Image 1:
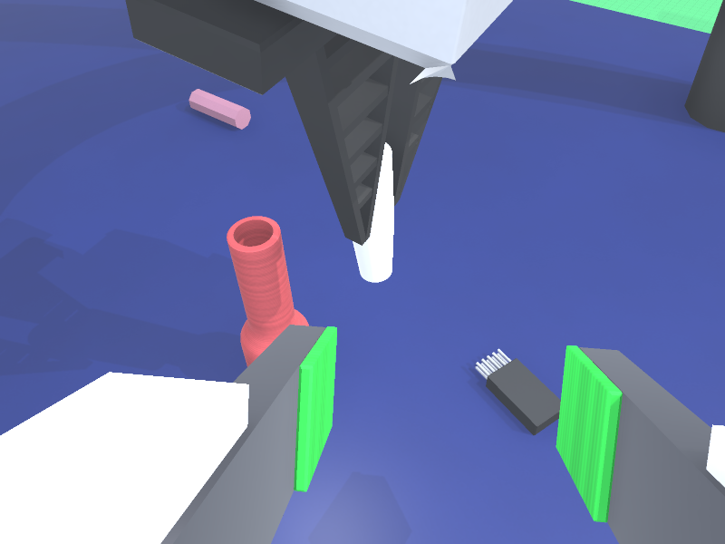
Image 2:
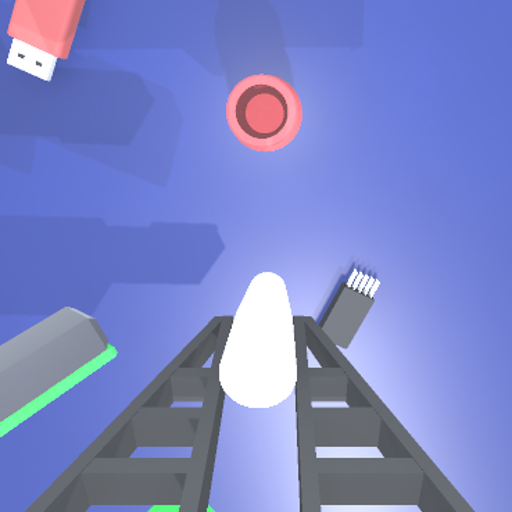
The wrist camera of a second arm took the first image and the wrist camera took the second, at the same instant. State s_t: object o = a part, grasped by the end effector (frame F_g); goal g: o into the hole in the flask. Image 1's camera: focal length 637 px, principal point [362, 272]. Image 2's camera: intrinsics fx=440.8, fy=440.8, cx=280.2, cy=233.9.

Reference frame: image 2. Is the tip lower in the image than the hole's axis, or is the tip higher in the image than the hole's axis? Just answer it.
Lower
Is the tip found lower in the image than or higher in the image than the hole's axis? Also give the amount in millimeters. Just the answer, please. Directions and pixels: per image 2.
Lower, 40.2 mm
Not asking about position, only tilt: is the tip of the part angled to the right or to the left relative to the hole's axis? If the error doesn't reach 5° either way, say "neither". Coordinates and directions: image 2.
neither
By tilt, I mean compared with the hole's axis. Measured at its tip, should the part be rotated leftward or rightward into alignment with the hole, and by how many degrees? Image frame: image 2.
Leftward, 2°
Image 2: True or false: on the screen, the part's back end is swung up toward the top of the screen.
True
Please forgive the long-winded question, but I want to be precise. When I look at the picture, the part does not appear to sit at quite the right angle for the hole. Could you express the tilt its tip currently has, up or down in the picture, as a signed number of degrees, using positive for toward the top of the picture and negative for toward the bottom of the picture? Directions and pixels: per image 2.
-2°
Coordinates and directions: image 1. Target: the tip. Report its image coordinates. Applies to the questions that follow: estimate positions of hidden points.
[376, 270]
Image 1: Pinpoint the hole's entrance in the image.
[253, 232]
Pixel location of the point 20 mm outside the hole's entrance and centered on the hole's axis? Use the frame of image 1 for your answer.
[241, 177]
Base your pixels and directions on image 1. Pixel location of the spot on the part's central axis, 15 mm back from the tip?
[372, 228]
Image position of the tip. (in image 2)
[267, 289]
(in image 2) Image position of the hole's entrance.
[261, 111]
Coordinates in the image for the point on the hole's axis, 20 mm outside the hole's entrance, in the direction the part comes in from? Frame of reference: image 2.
[259, 110]
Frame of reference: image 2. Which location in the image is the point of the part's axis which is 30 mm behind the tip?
[260, 350]
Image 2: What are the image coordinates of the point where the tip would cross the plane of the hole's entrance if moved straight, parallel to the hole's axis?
[267, 284]
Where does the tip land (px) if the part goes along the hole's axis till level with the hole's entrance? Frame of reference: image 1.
[376, 278]
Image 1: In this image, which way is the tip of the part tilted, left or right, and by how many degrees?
Right, 3 degrees
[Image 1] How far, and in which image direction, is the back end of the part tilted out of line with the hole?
3° to the left
